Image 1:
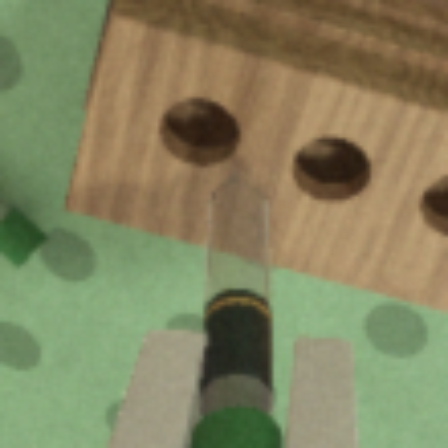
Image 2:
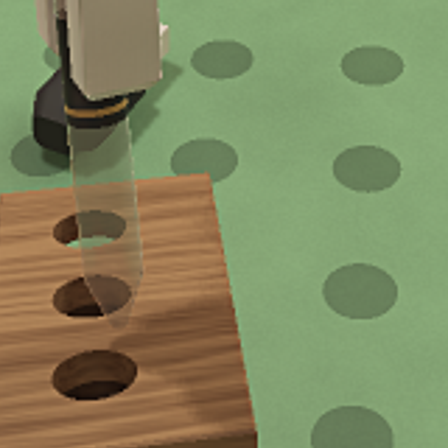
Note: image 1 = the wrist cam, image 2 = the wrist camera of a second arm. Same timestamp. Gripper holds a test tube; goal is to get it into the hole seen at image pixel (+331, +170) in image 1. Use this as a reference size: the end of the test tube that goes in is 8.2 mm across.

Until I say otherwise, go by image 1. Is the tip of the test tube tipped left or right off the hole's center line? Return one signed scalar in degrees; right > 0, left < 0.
-6
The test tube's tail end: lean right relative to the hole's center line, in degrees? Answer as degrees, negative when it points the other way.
6
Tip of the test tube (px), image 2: (119, 325)
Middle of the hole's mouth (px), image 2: (91, 296)
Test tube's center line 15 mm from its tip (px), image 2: (108, 220)
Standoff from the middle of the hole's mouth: 2.5 mm
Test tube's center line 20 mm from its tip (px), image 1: (238, 266)
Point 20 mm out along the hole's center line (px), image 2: (81, 166)
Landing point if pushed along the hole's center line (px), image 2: (120, 342)
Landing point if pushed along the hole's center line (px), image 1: (240, 166)
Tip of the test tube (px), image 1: (238, 176)
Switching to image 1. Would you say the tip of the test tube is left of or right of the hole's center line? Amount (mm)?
12.9 mm left
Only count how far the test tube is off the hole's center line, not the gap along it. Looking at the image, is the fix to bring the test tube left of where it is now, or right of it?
The fix is to bring it right.
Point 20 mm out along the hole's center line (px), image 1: (325, 258)
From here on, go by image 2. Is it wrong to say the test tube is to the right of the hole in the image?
No
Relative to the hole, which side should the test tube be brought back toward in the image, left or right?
Left
